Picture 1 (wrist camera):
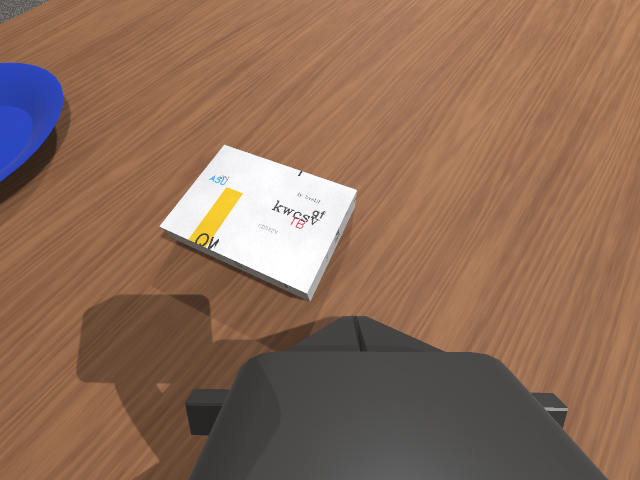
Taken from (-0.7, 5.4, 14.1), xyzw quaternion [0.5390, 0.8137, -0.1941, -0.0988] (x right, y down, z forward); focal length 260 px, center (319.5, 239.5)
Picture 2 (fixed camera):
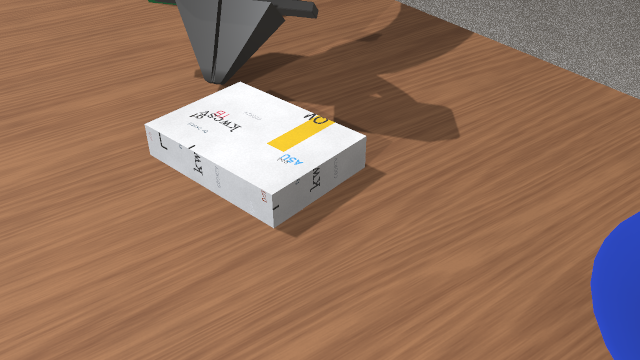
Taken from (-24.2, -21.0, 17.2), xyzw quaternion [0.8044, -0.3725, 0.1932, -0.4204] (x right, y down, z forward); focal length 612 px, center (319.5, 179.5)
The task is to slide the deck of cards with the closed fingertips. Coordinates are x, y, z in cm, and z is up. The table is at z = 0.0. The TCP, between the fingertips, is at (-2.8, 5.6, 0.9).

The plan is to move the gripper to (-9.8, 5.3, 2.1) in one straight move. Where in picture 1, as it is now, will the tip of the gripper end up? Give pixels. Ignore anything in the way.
(397, 192)

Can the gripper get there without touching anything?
Yes
